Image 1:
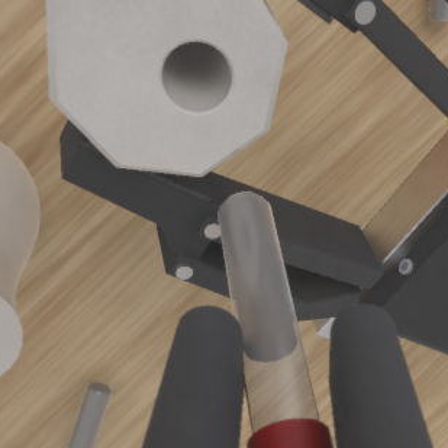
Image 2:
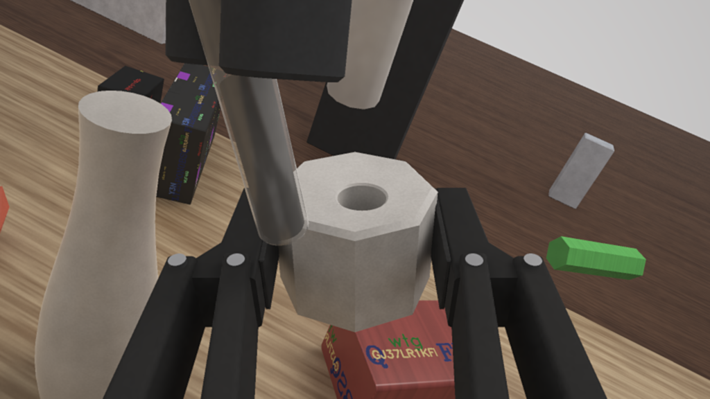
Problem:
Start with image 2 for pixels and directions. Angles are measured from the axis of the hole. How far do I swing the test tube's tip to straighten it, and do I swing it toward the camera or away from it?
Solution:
3.4°, toward the camera
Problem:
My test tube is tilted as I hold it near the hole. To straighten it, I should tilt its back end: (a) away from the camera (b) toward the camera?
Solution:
a
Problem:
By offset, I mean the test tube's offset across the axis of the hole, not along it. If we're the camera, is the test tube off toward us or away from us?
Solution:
toward us
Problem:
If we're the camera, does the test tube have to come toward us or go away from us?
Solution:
away from us
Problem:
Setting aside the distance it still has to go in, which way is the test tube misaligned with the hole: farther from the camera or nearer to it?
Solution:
Nearer
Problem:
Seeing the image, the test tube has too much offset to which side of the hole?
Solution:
The left
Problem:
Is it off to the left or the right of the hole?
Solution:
left
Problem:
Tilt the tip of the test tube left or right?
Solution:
Left
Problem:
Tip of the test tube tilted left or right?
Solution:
Right
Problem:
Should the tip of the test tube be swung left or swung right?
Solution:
It should be swung left.
